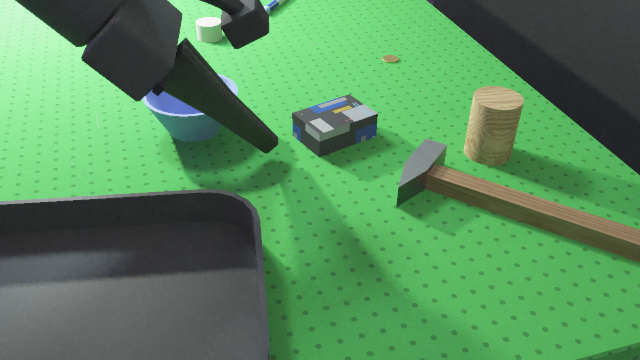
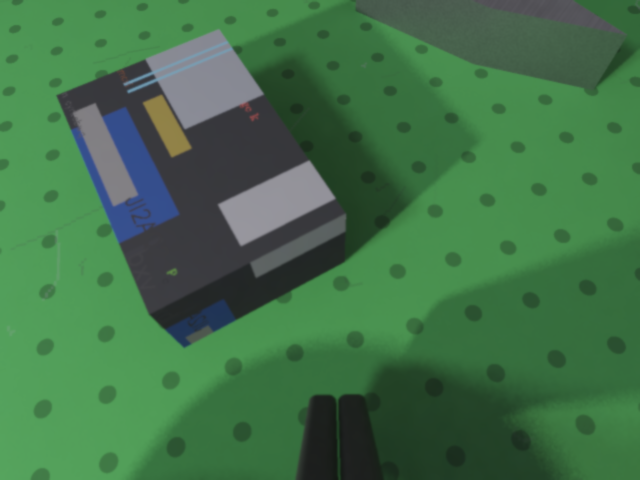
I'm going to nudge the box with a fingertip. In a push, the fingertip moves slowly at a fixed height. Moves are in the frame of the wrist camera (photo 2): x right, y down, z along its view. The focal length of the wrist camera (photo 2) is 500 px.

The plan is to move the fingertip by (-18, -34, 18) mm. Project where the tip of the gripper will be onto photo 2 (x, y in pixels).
(259, 257)

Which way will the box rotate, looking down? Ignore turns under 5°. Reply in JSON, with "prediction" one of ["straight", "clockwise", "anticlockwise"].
{"prediction": "straight"}
